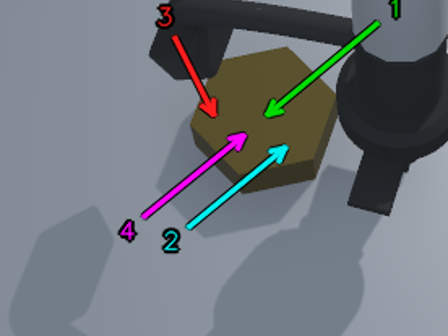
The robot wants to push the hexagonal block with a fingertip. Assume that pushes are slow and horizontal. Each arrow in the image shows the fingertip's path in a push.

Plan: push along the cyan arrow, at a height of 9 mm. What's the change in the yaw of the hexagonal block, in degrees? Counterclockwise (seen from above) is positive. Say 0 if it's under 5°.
35
